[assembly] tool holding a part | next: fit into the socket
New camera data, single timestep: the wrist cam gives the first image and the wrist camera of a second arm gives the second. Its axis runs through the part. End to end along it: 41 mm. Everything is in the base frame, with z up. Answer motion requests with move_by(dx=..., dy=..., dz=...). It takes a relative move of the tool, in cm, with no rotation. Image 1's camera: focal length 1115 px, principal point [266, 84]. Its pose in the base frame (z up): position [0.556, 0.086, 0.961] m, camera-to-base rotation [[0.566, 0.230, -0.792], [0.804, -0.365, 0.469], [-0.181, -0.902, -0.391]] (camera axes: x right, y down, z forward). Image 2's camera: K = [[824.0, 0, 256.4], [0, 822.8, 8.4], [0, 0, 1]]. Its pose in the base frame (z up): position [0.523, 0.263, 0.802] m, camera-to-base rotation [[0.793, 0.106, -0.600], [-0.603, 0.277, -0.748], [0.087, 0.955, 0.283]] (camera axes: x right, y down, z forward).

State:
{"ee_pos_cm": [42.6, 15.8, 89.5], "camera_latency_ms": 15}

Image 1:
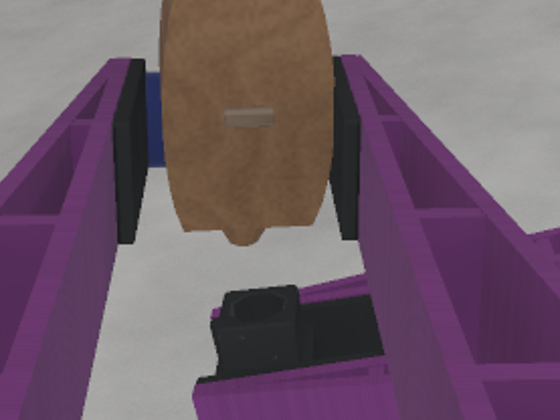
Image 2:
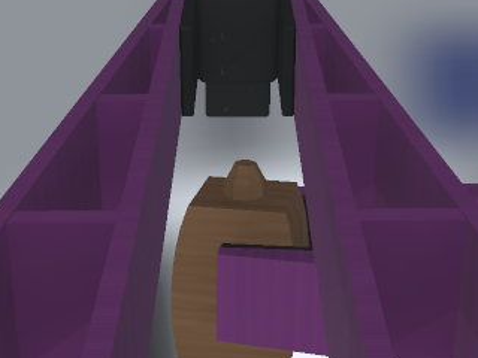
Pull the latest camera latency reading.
15 ms
